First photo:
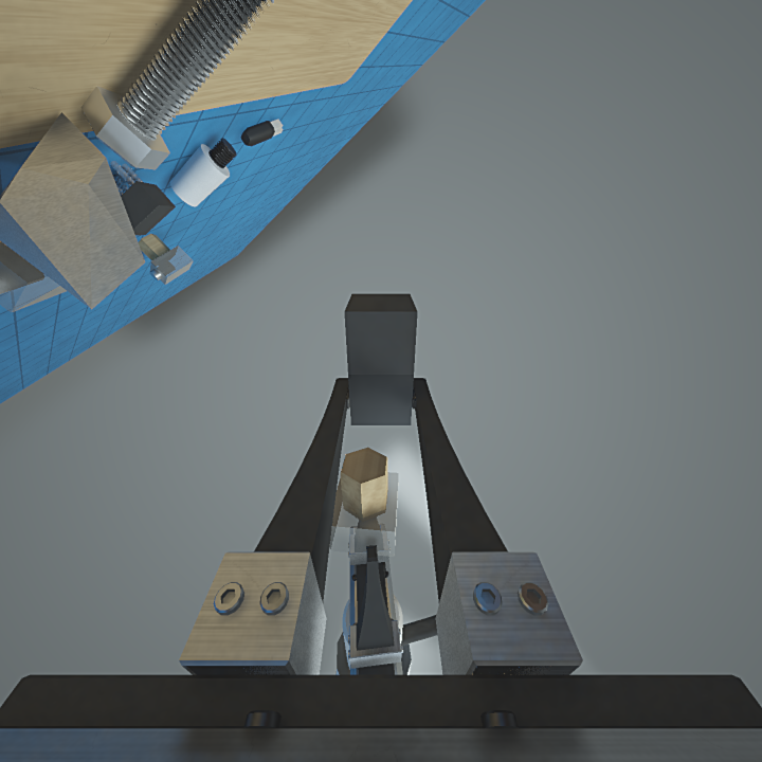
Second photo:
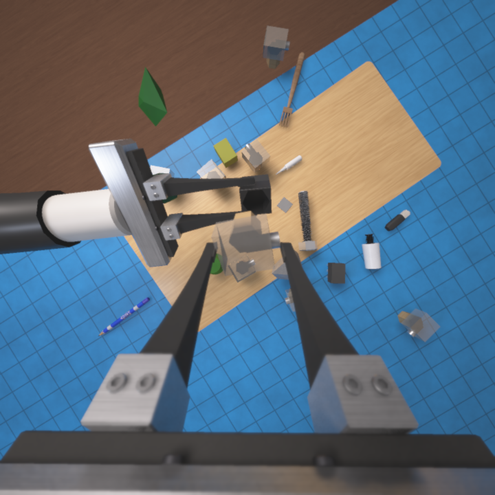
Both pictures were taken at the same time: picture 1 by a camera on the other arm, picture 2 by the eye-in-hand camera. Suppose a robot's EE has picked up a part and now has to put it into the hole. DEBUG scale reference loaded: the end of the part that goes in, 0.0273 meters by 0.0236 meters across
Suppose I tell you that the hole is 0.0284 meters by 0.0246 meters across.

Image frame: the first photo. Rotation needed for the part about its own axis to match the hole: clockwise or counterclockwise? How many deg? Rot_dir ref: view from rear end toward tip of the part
5.5° clockwise

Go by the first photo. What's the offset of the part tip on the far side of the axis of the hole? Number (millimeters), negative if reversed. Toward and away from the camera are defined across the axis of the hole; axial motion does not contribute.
-10

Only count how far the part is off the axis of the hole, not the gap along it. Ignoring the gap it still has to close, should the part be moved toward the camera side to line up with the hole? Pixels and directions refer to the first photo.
No

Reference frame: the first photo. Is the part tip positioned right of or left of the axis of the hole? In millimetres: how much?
9 mm left

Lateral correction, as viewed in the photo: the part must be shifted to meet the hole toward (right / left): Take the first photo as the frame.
Right

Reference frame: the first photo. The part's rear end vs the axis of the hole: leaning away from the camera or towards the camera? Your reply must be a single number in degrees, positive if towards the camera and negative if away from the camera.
-1.7

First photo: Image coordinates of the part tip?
(364, 464)

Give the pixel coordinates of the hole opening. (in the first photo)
(380, 407)

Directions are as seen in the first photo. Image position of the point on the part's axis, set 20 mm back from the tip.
(365, 490)

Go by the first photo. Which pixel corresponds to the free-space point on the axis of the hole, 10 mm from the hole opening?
(380, 423)

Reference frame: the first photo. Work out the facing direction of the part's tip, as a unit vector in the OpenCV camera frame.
[0.00, -0.87, -0.50]

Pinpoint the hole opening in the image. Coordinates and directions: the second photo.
(255, 202)

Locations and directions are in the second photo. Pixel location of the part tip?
(245, 223)

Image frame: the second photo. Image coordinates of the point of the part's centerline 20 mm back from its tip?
(245, 234)

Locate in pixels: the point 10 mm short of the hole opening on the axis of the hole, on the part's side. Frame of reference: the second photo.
(255, 206)

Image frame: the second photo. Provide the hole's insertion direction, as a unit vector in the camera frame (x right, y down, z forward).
[0.04, -0.56, 0.83]

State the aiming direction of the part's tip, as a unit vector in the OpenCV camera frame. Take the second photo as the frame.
[0.01, -0.56, 0.83]

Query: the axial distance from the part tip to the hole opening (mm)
29

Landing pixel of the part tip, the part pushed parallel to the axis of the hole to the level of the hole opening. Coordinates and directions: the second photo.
(247, 210)

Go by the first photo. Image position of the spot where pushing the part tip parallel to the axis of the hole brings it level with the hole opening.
(363, 418)

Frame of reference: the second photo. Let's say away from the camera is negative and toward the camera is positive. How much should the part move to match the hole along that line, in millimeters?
+10 mm

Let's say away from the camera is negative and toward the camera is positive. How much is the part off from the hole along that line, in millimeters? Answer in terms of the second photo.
-10 mm
